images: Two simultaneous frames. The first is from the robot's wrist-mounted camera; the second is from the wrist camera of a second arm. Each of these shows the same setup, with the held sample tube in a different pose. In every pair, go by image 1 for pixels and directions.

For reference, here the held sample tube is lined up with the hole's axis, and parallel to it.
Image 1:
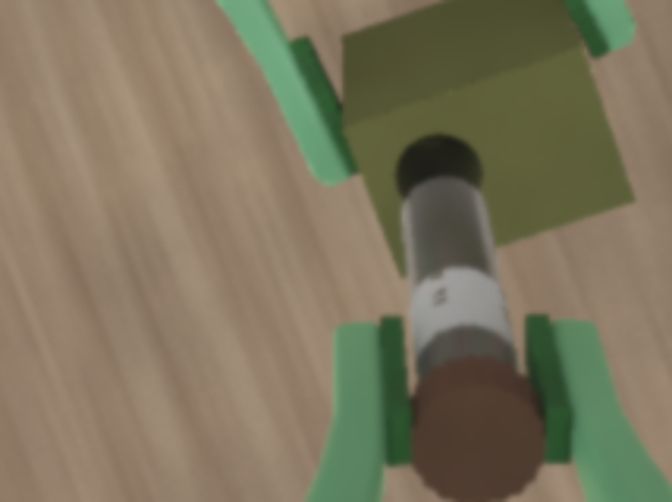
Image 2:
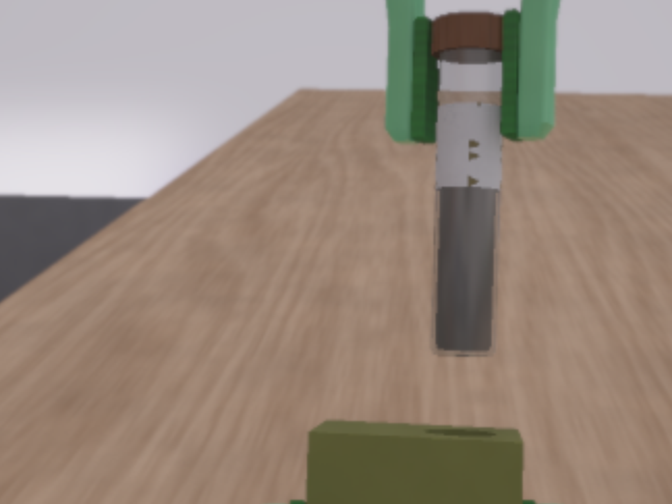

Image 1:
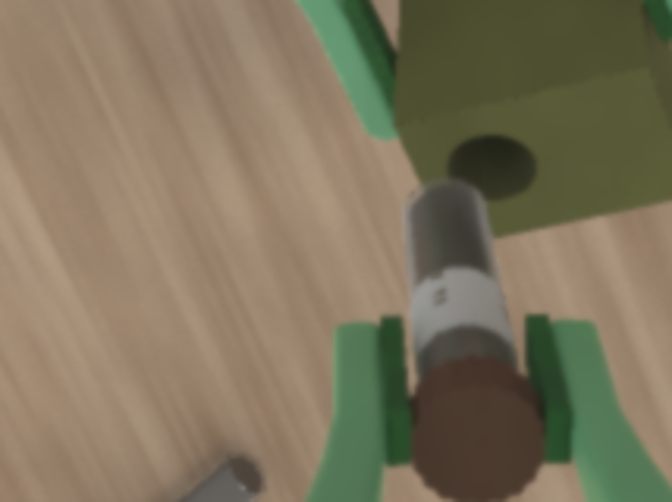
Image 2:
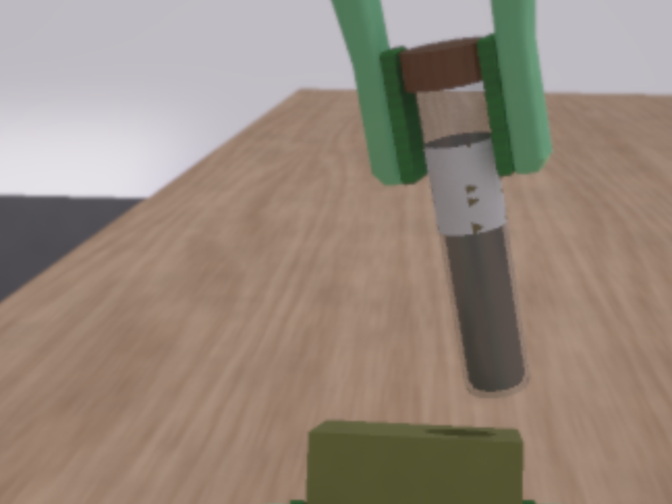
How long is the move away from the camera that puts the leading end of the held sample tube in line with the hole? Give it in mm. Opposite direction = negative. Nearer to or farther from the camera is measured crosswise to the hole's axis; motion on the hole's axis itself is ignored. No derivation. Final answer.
0
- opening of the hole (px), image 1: (491, 168)
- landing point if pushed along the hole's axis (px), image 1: (445, 169)
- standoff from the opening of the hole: 7 mm
